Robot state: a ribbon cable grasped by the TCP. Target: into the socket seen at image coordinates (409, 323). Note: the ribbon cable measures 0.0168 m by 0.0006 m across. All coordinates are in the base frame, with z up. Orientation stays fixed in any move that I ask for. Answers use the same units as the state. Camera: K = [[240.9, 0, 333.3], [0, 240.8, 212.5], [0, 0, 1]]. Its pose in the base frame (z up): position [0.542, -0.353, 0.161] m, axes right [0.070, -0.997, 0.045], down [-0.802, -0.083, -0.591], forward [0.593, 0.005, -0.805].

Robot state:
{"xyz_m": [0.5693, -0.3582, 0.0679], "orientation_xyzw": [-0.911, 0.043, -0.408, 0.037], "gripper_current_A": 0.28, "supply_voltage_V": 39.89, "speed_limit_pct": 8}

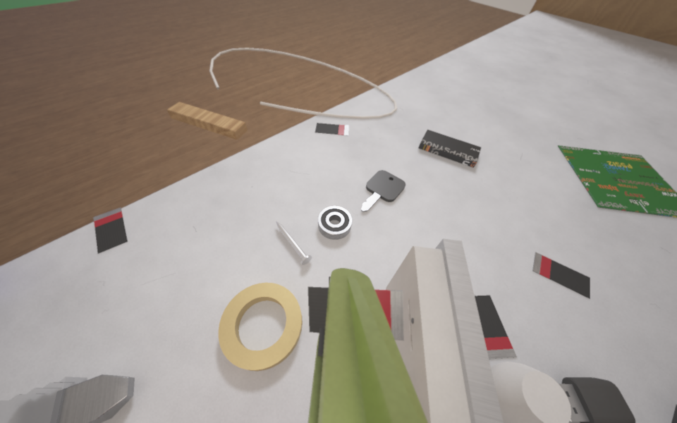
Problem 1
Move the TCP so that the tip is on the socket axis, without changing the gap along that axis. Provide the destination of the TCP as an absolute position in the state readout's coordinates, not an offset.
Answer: [0.5702, -0.3582, 0.0558]
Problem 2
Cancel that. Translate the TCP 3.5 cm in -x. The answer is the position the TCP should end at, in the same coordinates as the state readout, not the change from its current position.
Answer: [0.5343, -0.3582, 0.0679]
